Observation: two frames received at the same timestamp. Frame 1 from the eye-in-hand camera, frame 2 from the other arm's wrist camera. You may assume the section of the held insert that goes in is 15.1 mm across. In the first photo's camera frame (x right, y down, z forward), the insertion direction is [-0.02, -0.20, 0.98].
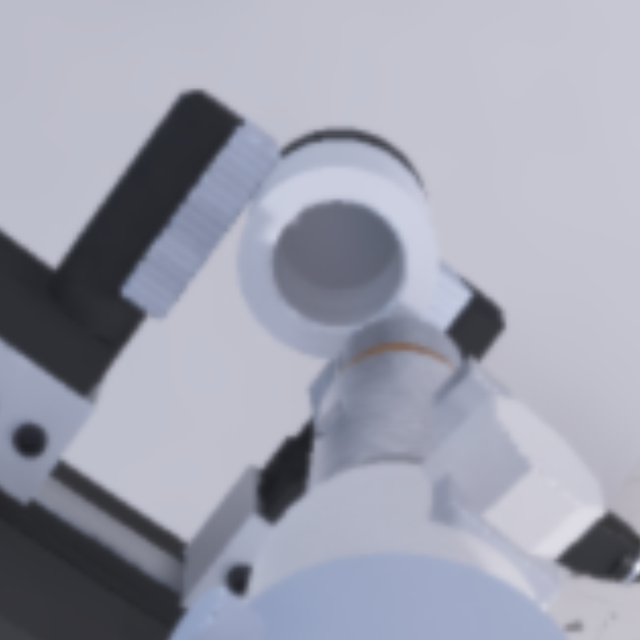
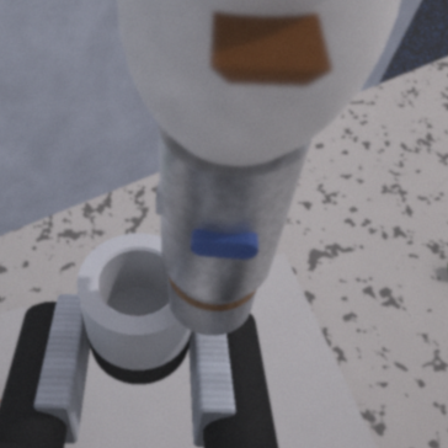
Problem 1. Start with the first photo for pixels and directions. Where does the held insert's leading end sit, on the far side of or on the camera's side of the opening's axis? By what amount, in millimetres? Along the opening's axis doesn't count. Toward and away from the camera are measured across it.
12.8 mm to the far side
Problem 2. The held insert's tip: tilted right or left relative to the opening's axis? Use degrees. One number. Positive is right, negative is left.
2
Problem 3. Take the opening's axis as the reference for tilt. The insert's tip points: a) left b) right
b
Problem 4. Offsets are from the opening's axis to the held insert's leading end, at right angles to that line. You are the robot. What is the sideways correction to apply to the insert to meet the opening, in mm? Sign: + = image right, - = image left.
-6.9 mm
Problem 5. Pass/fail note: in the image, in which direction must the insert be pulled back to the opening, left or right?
Left
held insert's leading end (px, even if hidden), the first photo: [400, 374]
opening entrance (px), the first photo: [337, 265]
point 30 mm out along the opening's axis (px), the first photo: [333, 359]
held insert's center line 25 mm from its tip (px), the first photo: [398, 468]
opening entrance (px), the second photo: [137, 279]
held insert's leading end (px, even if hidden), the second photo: [209, 299]
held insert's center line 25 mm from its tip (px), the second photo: [222, 207]
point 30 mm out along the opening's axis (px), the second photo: [132, 162]
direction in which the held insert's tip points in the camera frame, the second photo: [0.03, 0.62, 0.78]
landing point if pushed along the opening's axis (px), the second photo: [208, 306]
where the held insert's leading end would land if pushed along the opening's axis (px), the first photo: [399, 366]
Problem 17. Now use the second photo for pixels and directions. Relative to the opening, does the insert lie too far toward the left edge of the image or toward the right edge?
It lies too far toward the right edge.
